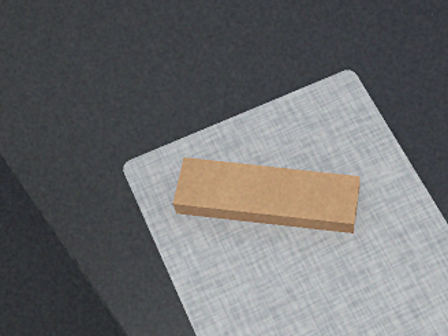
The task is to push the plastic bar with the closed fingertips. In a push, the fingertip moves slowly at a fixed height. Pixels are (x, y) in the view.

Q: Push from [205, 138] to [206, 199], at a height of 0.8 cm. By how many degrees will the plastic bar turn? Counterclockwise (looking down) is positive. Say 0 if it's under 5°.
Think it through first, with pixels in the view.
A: In the view, it goes mostly down.
The center of mass is at [267, 195].
The push's line passes left of the center of mass.
Pushing down, left of the center of mass, turns it counterclockwise.
Answer: 28
